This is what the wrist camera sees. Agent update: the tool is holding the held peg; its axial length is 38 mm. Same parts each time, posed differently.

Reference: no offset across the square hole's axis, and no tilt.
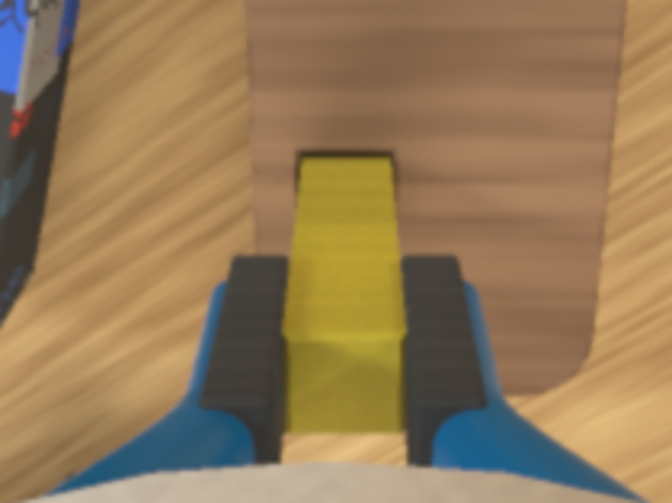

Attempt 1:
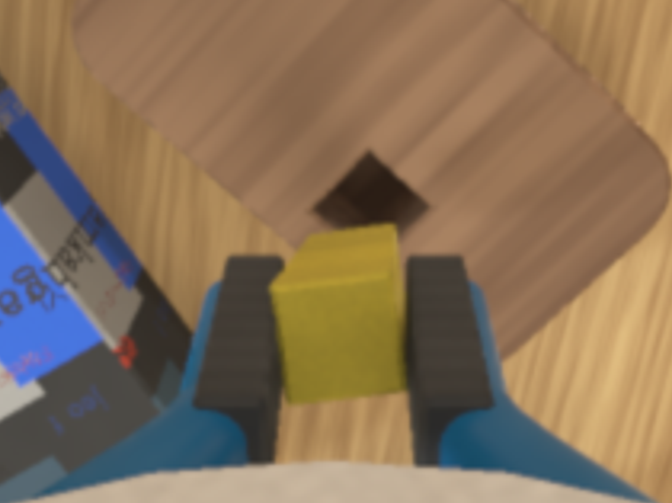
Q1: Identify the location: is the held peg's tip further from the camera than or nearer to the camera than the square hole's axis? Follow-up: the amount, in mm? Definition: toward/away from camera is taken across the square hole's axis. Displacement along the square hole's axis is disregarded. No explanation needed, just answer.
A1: Further, 3.4 mm
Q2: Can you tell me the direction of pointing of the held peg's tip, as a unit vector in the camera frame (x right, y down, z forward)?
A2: [0.05, -0.04, 1.00]
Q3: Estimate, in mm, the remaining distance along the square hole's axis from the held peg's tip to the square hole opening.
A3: 11.1 mm

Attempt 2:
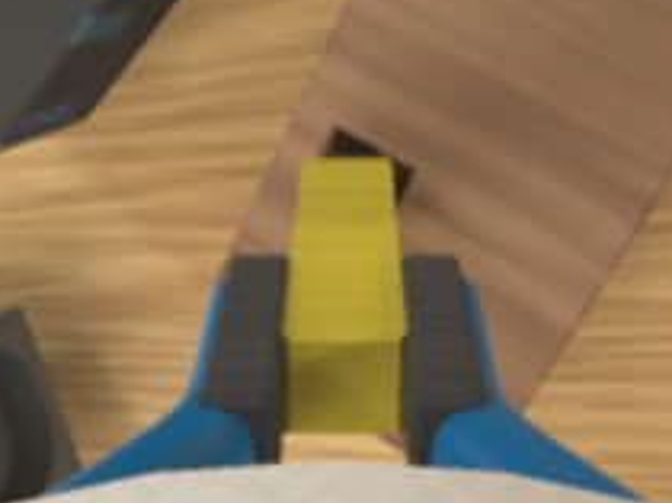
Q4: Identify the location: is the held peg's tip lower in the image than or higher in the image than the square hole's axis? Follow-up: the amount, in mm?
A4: 0.0 mm
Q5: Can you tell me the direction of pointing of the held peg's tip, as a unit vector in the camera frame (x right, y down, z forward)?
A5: [0.00, -0.38, 0.93]
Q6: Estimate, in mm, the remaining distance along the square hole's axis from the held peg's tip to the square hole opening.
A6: 4.1 mm

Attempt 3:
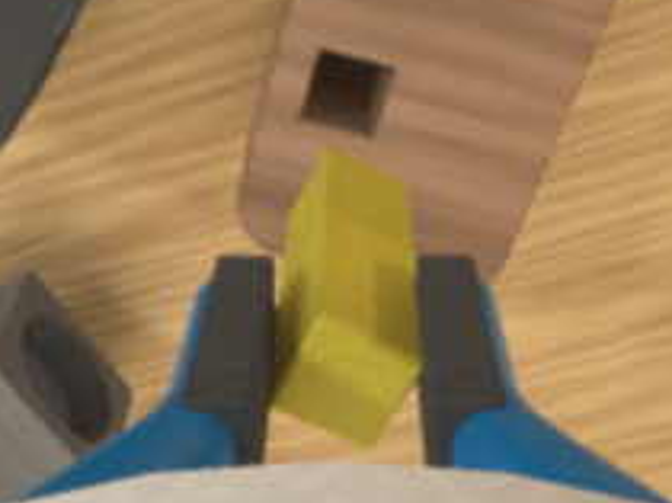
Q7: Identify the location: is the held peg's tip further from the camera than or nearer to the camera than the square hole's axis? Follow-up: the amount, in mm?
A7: Further, 1.6 mm
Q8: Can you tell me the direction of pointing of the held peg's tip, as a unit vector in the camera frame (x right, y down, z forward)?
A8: [0.00, -0.38, 0.93]
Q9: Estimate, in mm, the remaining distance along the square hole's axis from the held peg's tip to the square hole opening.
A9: 26.0 mm

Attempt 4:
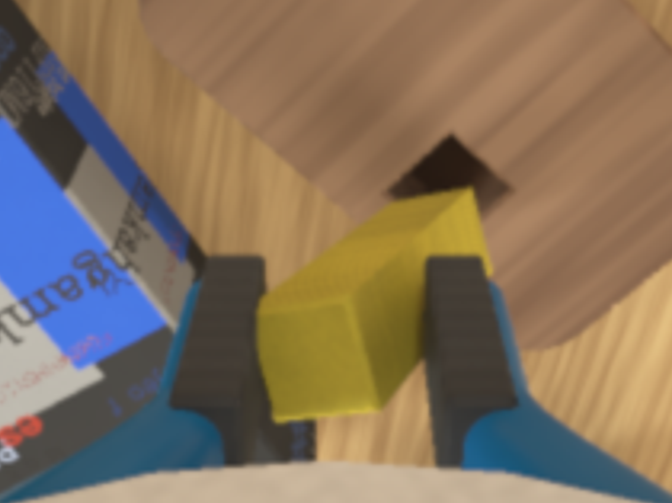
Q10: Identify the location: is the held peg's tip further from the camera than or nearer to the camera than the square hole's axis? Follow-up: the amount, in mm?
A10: Further, 1.1 mm
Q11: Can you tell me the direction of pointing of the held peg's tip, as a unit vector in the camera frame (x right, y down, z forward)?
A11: [0.37, -0.21, 0.91]
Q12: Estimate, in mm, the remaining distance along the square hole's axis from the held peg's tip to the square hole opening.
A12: 7.9 mm

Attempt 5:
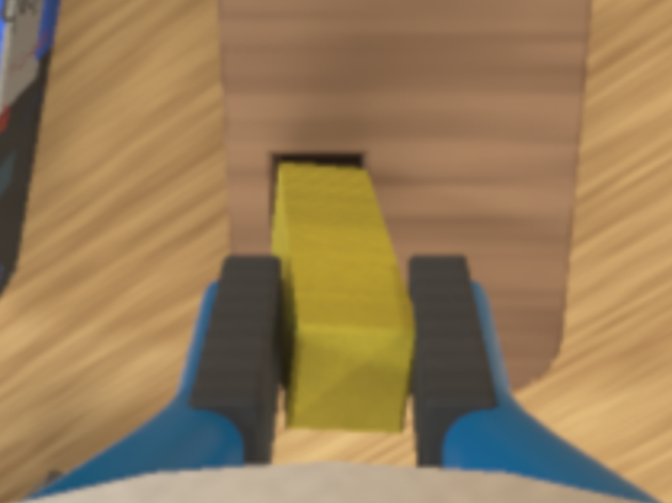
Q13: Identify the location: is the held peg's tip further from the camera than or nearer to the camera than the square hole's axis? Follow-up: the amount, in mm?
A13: Nearer, 0.2 mm
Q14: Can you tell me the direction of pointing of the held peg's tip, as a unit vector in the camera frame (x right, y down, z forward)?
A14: [-0.10, -0.34, 0.94]
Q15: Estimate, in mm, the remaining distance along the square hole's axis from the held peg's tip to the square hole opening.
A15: 2.5 mm

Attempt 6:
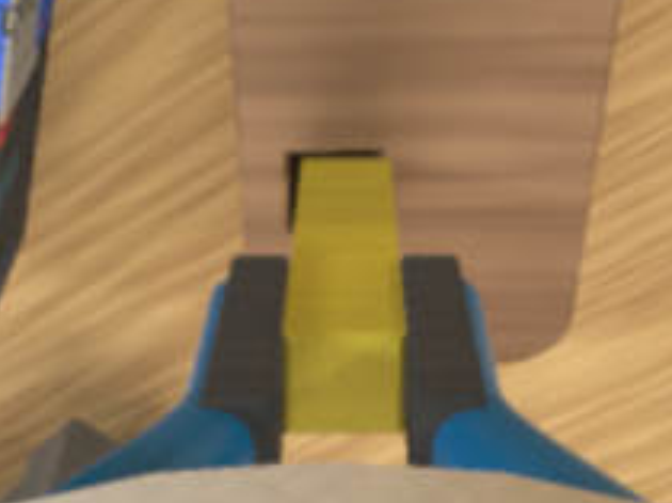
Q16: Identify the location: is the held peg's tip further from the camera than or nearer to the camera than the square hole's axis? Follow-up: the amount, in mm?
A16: Nearer, 0.1 mm
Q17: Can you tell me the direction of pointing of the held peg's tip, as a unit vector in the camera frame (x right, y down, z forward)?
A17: [0.00, -0.38, 0.93]
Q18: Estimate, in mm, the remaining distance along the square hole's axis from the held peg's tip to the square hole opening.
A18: 1.1 mm

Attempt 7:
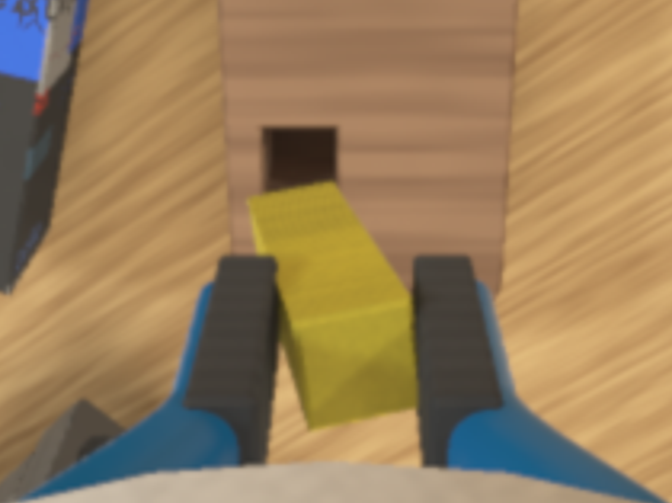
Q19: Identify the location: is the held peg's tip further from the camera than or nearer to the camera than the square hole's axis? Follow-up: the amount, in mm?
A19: Nearer, 4.5 mm
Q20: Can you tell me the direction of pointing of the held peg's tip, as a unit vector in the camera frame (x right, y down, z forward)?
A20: [-0.19, -0.23, 0.95]
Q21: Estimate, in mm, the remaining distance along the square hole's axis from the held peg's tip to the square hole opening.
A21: 31.0 mm
